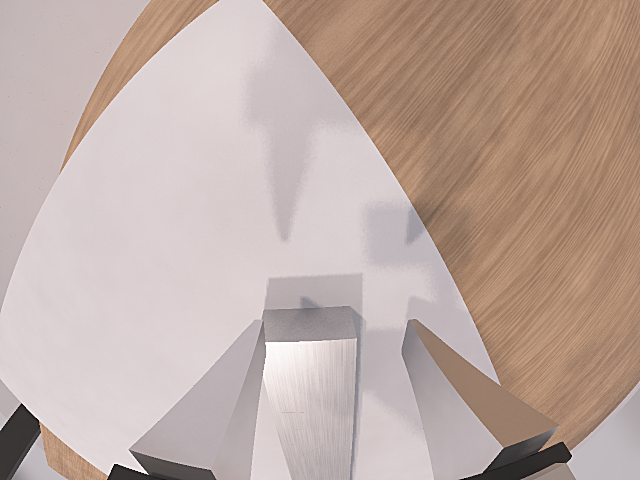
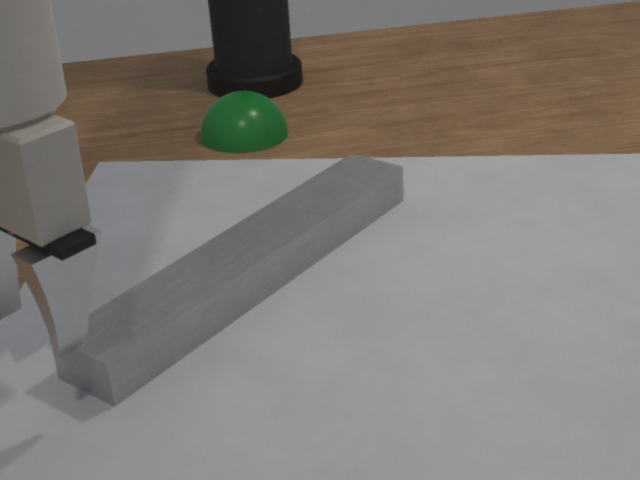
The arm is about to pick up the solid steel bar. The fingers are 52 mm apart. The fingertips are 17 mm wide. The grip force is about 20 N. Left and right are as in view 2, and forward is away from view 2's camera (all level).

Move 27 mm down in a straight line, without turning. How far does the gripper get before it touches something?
All the way
